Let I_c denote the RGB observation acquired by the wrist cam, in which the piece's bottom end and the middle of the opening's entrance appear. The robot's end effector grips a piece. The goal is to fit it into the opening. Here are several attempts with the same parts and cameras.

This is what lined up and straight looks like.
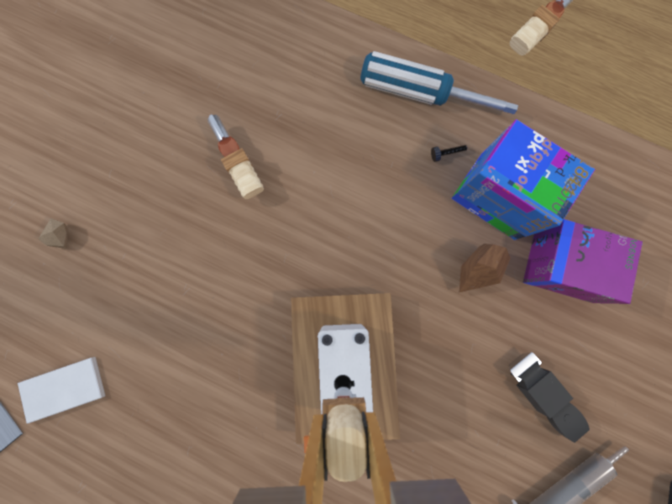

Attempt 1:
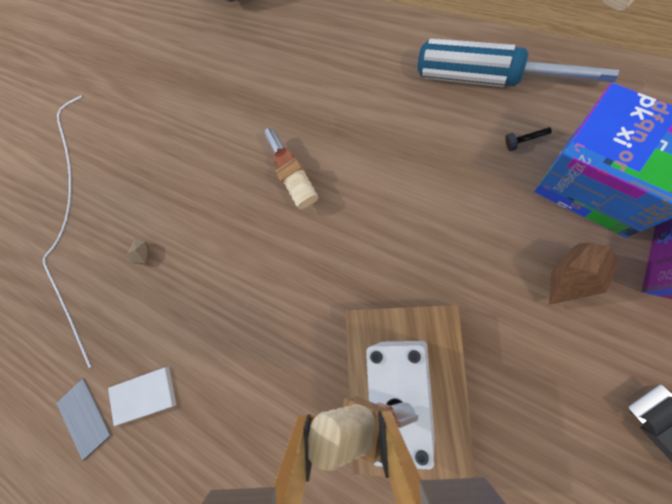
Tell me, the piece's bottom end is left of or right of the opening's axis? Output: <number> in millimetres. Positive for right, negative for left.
5.9
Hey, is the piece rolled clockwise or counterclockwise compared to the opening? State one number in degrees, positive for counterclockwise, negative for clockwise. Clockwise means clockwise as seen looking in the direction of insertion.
-14
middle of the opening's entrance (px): (395, 409)
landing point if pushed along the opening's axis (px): (407, 410)
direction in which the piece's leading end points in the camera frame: [0.56, 0.21, 0.80]

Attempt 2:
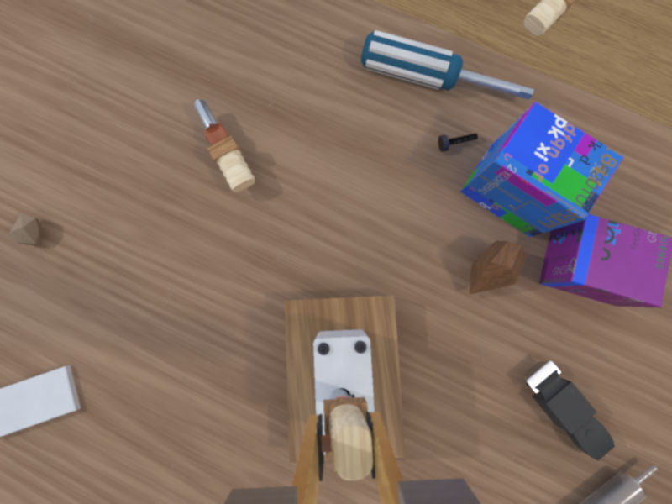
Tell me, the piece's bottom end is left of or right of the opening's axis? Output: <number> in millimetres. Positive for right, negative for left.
-1.4
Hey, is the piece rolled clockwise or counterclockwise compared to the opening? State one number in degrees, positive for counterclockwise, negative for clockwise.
0
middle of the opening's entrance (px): (341, 398)
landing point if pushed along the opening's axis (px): (338, 396)
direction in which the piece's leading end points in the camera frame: [-0.06, 0.14, 0.99]

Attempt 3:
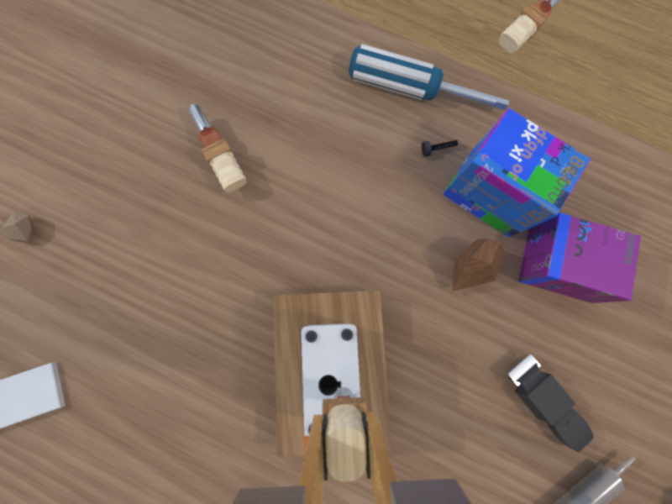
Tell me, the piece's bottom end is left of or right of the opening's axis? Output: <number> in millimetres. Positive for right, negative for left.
8.2
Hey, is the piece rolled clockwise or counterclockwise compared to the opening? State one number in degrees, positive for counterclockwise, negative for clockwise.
0
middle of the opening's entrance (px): (328, 385)
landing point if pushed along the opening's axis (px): (343, 394)
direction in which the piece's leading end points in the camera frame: [0.01, 0.12, 0.99]
